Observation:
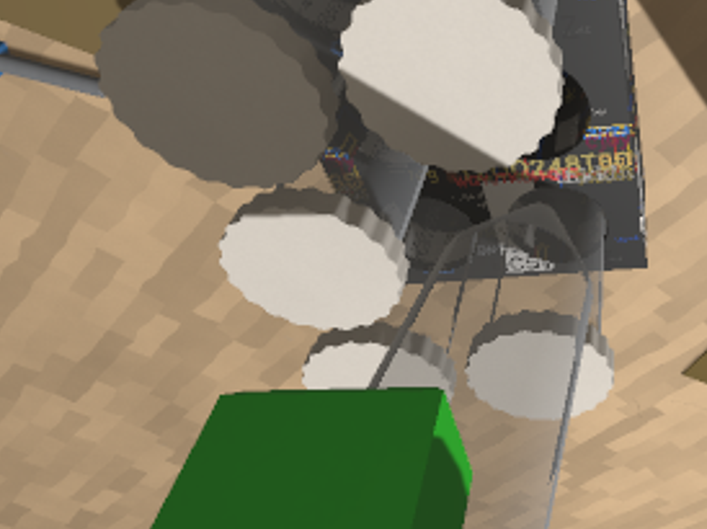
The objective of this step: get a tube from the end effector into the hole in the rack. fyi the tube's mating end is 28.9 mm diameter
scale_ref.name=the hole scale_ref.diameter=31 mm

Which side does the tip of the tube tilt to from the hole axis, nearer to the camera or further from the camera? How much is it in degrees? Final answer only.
9 degrees further
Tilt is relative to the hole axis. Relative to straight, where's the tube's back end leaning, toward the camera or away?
It's leaning toward the camera.
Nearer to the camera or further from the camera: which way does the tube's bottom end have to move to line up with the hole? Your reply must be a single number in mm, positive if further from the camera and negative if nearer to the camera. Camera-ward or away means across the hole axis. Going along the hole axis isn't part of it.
3.2
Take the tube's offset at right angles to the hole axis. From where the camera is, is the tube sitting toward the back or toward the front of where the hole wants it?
front
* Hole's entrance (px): (532, 112)
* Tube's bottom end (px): (540, 217)
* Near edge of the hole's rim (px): (540, 60)
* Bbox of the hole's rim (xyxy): [473, 59, 590, 160]
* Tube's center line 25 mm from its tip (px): (515, 285)
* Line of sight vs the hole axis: 33 degrees
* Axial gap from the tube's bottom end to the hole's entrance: 45.0 mm
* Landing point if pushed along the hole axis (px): (556, 106)
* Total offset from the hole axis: 6.7 mm
